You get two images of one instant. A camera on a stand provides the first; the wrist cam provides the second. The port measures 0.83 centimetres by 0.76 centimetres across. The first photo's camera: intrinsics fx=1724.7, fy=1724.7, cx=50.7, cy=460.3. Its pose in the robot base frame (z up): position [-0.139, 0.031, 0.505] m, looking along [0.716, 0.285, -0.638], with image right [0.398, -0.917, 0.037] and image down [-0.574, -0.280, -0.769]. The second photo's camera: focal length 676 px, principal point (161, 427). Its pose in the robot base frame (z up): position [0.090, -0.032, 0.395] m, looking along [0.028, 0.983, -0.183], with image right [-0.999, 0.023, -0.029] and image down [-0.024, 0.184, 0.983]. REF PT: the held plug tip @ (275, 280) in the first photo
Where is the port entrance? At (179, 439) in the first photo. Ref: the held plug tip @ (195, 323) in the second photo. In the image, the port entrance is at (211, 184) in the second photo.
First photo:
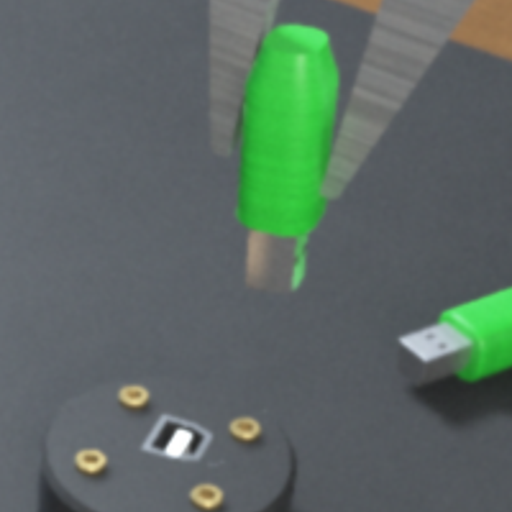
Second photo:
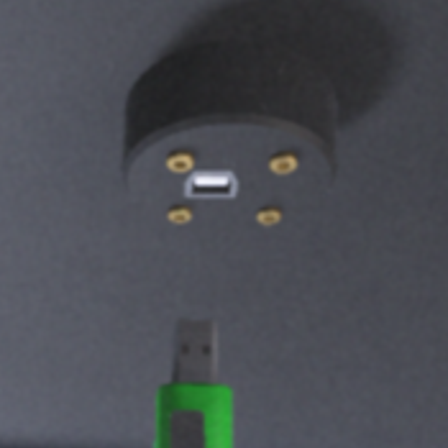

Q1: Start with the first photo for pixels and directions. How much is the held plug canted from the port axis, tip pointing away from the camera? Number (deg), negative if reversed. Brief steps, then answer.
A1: If it were straight, the held plug would be seen about 57° from end-on
It's seen about 58° from end-on
Its back end leans 58 - 57 = 1° away from the camera, so its tip points toward the camera
=> -1

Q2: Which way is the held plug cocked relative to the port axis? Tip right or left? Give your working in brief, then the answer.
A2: Tip at (275, 280)
30 mm back along its center line: (289, 108)
If it were straight, that would be at (300, 110)
The difference has a component of 10.9 px left
At about 6.81 px/mm, that's 10.9 / 6.81 = 1.6 mm
Its back end leans asin(1.6 / 30) = 3° that way, so its tip points right
=> right
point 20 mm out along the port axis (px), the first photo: (189, 345)
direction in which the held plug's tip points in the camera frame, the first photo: [0.01, 0.78, 0.62]
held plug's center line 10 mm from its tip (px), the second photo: (194, 378)
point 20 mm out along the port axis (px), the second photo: (209, 275)
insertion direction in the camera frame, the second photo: [0.03, -0.98, 0.18]
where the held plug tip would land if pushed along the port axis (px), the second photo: (199, 150)
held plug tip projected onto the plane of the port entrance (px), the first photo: (251, 449)

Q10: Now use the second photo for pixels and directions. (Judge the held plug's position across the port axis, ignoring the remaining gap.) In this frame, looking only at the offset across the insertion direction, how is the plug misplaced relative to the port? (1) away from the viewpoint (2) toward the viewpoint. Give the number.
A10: 2

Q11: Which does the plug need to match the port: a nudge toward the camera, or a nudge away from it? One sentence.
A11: It needs a nudge away from the camera.

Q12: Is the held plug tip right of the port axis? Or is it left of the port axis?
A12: left

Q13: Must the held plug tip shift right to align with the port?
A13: yes
